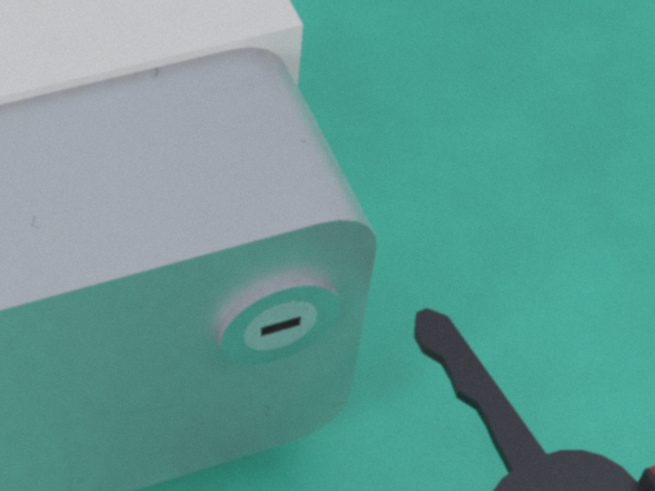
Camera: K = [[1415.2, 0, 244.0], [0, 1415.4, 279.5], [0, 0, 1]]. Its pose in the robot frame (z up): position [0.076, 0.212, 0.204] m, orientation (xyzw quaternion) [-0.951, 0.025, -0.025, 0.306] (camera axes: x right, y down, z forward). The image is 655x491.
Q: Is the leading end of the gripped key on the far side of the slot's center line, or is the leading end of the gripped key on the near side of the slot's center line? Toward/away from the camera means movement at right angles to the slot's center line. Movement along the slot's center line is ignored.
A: Far side
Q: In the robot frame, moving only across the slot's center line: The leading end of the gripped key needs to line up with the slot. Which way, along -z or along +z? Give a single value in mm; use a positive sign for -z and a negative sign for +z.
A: -6.4
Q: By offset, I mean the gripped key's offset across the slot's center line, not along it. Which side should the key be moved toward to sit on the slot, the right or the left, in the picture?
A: left
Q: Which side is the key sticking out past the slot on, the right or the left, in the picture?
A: right
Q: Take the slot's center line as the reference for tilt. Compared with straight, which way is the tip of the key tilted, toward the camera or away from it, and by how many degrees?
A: Toward the camera, 2°
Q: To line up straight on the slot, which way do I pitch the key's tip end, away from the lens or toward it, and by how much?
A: Away from the lens, 2°
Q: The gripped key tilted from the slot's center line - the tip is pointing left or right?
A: Left
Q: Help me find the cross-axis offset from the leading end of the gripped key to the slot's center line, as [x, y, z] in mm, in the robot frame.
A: [-24.1, -7.2, 6.4]
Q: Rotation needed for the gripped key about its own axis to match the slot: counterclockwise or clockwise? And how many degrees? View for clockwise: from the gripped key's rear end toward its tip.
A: Clockwise, 1 deg
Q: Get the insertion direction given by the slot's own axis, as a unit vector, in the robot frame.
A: [-0.28, 0.96, 0.00]
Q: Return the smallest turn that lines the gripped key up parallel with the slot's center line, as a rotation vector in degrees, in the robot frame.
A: [0, 0, -7]
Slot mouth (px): [280, 326]
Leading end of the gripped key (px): [420, 313]
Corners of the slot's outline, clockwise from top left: [261, 327], [301, 315], [300, 325], [260, 336]
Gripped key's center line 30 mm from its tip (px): [519, 454]
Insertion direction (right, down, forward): [-0.34, -0.77, 0.54]
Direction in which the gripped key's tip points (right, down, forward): [-0.46, -0.73, 0.51]
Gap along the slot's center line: 1.4 mm
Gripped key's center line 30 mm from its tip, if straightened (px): [498, 462]
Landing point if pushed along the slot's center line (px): [417, 307]
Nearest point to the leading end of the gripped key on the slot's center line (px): [283, 333]
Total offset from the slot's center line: 26.0 mm
